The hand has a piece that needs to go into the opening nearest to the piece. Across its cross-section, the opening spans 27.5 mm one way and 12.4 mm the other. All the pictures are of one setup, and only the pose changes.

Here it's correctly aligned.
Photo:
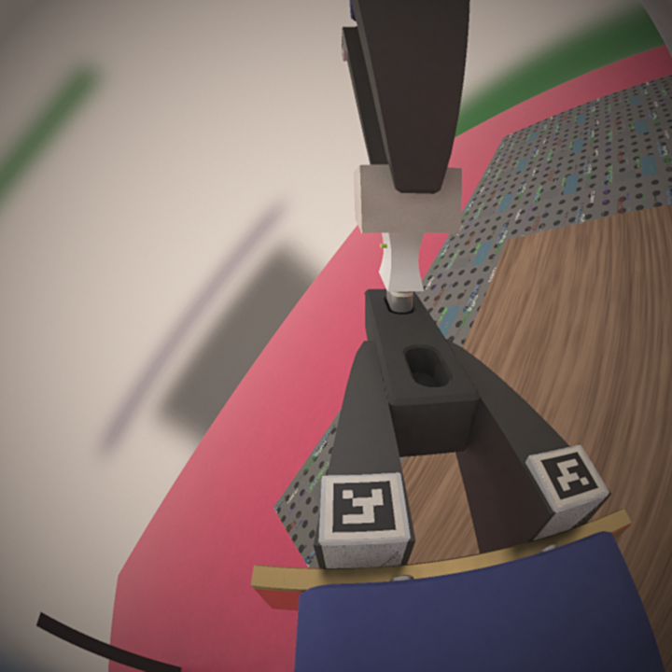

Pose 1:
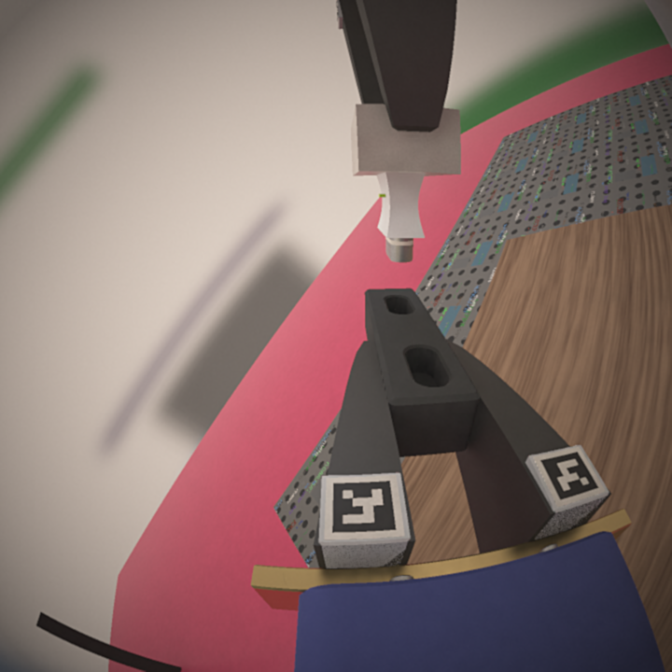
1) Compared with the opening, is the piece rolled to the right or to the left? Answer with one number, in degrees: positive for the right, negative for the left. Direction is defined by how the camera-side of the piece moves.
0
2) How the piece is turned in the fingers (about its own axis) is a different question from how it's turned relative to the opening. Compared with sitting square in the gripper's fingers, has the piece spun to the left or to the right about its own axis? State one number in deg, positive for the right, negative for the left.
0
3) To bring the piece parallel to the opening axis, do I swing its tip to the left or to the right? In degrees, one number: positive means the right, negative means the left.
0
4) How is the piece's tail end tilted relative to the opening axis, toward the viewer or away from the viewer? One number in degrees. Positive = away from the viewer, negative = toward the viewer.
-1
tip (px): (398,256)

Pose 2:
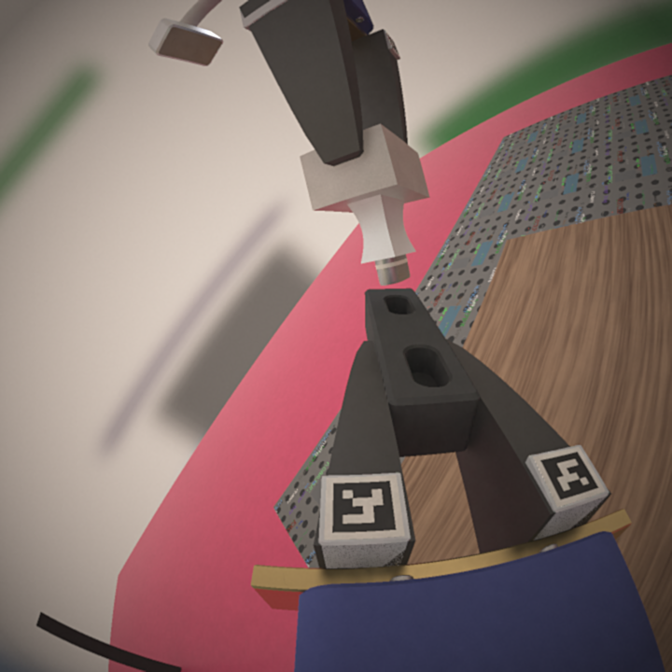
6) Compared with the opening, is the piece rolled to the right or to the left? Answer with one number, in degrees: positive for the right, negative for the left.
-27
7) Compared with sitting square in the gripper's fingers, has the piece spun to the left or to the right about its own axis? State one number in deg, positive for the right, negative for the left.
0
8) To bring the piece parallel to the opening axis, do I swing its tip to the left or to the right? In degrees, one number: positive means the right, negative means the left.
-13
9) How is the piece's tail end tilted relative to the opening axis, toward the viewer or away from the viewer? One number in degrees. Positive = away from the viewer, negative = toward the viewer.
11
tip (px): (396,281)

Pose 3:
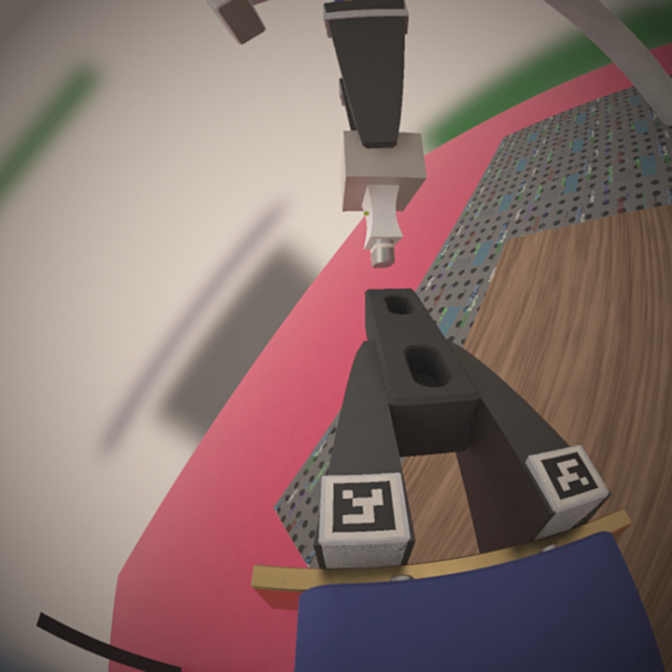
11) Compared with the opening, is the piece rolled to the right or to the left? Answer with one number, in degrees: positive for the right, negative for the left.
2
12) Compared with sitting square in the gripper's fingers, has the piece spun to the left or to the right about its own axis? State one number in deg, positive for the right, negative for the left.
7
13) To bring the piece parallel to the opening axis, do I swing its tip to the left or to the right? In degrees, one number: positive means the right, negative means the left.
-3
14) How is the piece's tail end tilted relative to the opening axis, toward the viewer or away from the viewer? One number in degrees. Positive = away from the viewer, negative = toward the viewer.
21
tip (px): (382,265)

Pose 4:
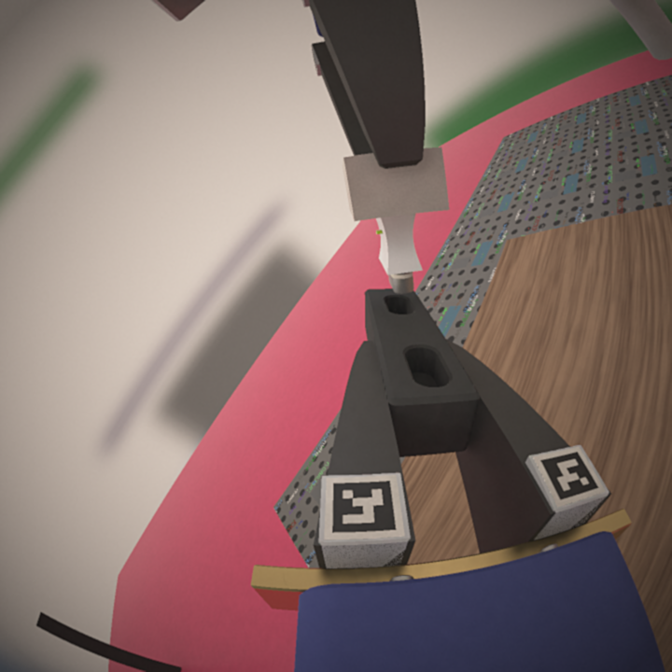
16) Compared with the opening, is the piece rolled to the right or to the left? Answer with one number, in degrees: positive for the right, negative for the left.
0
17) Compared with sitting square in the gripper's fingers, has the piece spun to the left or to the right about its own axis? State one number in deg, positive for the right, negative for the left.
0
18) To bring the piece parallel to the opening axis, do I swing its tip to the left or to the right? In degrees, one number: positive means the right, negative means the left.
-7
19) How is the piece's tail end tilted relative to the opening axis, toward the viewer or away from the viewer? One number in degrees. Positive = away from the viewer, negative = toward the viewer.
-2
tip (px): (401,285)

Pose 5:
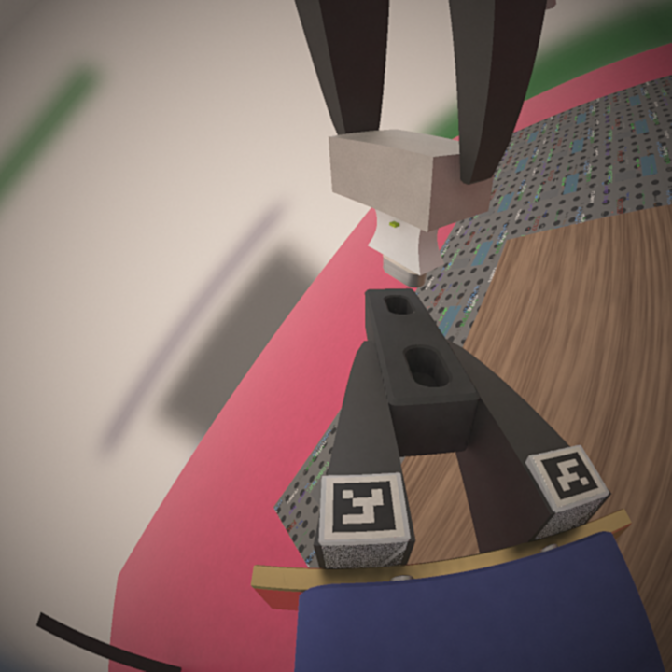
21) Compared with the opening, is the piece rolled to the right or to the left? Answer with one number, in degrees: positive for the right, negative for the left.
35
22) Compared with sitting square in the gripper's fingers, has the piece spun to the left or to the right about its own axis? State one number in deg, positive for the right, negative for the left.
-3
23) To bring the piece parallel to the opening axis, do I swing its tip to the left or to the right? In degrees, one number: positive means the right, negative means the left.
2
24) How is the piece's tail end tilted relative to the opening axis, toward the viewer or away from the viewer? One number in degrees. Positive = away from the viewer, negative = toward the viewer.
-17
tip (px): (403,275)

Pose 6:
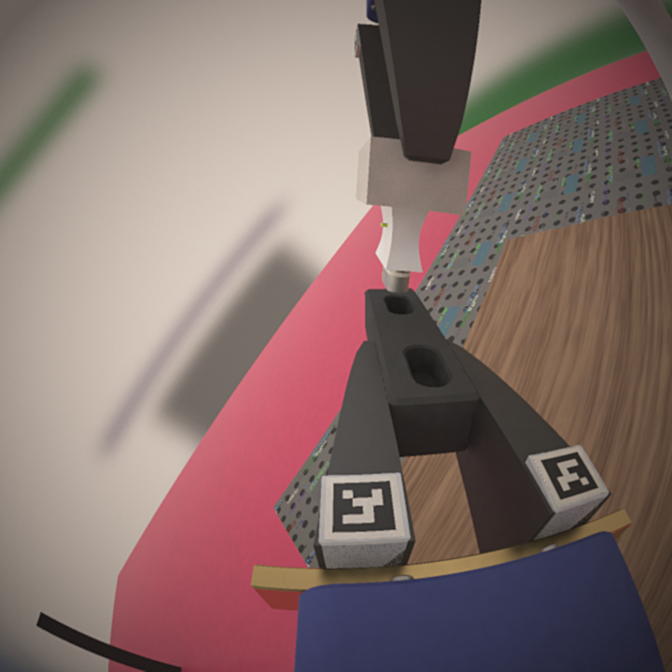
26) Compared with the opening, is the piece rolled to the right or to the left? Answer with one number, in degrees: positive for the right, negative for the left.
1
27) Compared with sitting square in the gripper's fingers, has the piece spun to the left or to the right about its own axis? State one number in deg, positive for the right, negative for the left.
0
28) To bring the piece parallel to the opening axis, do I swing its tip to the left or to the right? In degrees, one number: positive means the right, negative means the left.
5
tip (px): (394,285)
